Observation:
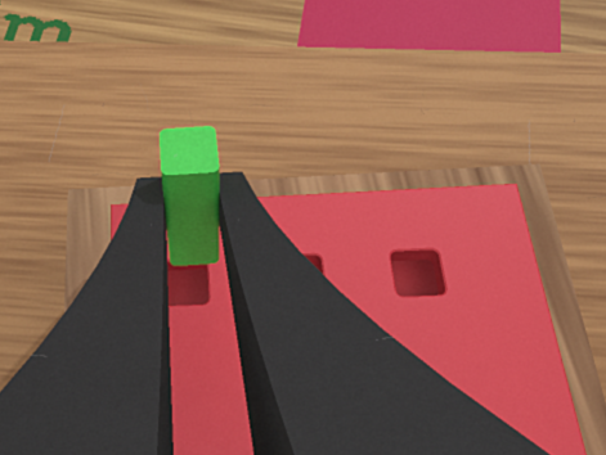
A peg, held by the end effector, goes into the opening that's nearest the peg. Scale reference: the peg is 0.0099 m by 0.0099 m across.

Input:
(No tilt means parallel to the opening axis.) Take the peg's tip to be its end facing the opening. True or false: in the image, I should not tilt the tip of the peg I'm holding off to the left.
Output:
True

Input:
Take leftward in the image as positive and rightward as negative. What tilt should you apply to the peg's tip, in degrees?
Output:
-2°

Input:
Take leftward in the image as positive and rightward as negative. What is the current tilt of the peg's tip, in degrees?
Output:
2°

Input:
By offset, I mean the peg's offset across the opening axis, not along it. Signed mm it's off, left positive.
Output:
-3 mm

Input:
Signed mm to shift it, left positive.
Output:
3 mm

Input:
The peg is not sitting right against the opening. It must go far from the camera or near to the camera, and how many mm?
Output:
Near to the camera, by 1 mm.

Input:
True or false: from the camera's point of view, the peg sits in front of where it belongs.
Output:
False

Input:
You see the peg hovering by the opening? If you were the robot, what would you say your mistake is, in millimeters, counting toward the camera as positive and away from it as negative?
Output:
-1 mm

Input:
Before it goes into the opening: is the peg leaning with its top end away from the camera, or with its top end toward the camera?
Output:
away

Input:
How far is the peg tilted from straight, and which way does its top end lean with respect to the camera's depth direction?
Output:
8 degrees, top end away from the camera
